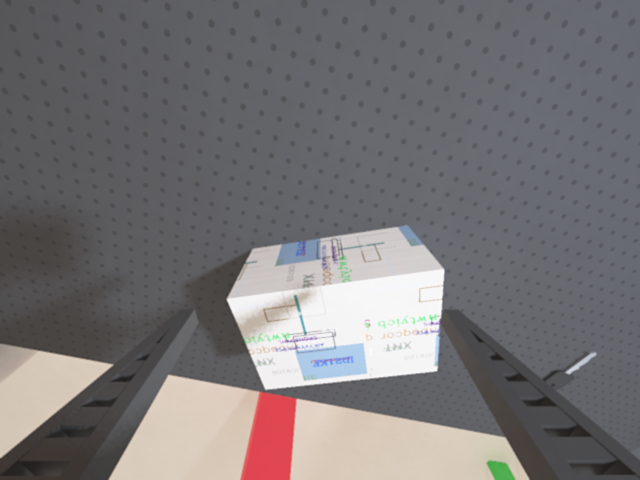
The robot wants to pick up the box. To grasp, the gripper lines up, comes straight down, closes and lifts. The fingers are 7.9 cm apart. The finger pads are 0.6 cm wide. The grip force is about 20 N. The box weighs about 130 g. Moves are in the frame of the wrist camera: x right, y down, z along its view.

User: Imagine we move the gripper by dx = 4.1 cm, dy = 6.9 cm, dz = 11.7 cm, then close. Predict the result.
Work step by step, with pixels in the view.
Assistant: Open fingertips: [321, 356] and [419, 356]
Their height above the table: 2.9 cm
Way in: clear.
Between the pads: nothing. They close 0.7 cm to the side of it.
Answer: The fingers miss it, and close on air.
